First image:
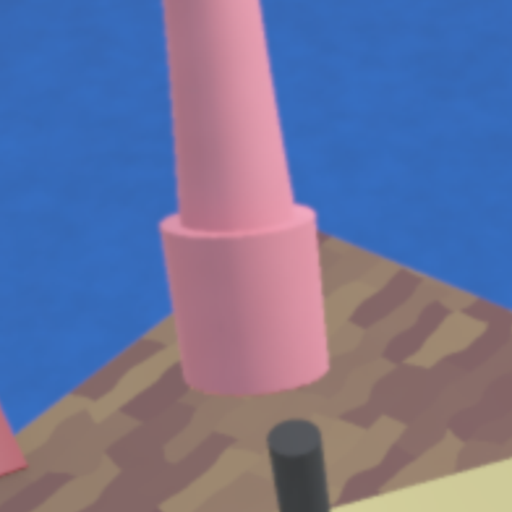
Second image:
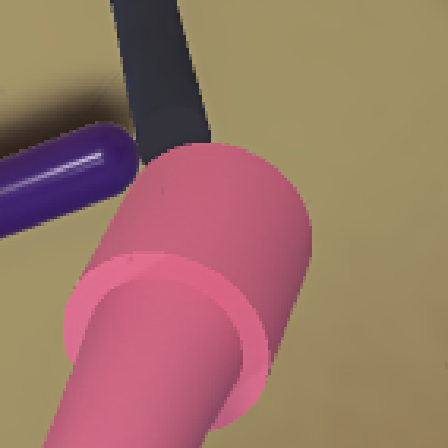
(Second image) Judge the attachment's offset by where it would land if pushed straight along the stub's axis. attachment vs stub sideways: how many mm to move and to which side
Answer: 1.9 mm, left

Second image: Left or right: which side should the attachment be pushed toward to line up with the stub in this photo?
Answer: left

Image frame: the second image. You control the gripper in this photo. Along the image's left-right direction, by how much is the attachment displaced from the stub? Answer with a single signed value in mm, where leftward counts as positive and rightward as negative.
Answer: -1.9 mm

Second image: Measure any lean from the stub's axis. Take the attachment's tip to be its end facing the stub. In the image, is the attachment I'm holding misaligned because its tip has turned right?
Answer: Yes

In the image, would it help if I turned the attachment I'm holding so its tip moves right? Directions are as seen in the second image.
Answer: No

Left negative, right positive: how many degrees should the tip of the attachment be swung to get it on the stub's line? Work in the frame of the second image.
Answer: -21°

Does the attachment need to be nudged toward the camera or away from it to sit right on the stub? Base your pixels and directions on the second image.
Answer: Toward it

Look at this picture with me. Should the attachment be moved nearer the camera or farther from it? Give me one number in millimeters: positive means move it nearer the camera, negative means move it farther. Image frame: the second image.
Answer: +3.3 mm

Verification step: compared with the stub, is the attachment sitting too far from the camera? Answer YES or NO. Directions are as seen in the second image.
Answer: YES
